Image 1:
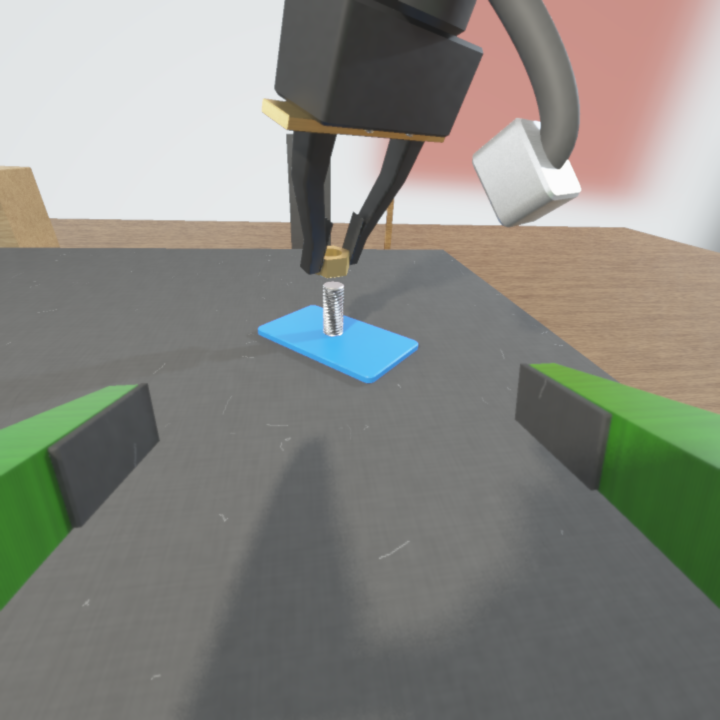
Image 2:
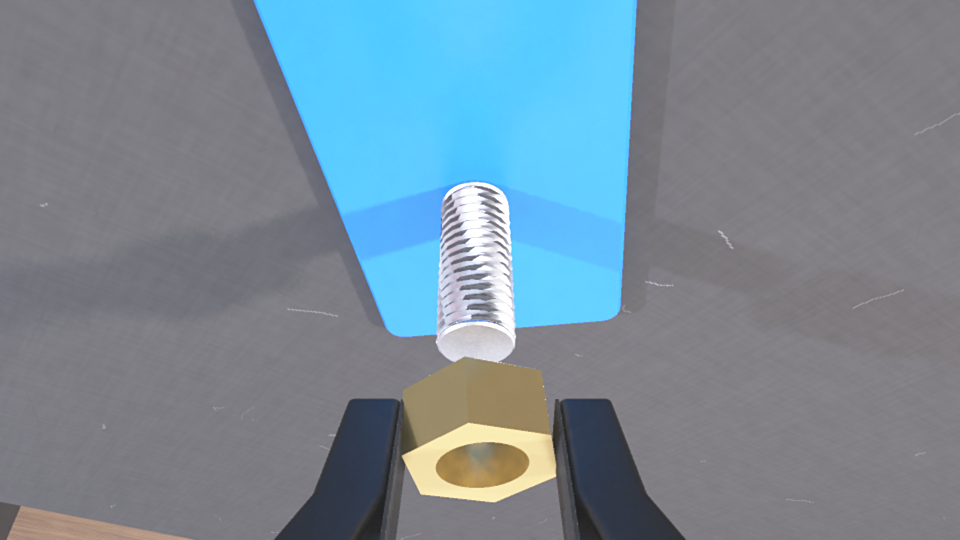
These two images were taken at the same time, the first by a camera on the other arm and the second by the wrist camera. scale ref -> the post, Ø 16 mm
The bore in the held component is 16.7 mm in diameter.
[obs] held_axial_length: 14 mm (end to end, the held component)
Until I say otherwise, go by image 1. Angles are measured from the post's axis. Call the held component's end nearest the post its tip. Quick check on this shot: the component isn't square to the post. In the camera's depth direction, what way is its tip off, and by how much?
Away from the camera, 5°

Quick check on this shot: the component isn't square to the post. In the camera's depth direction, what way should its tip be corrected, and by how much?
Toward the camera, 5°

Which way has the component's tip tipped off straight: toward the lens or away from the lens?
Away from the lens, by 5°.

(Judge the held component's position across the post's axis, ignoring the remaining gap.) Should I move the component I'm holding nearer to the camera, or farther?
I should move it nearer.

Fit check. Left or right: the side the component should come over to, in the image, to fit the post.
Right

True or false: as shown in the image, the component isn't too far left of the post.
False
